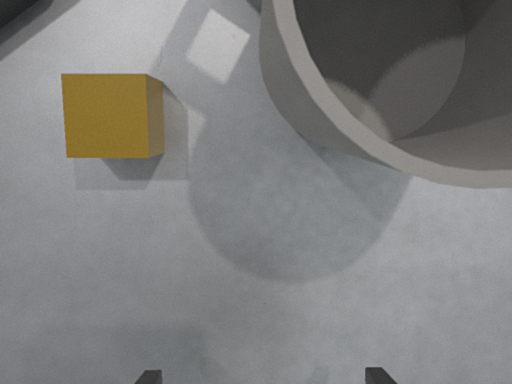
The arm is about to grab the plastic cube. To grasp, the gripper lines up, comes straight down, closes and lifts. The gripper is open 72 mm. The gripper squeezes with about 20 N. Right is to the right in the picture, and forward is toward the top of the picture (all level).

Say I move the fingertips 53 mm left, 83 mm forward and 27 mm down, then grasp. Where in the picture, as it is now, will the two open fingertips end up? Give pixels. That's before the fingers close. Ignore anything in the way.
[30, 139] and [218, 137]

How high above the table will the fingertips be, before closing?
13 mm

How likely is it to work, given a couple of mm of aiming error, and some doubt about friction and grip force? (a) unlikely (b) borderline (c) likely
c
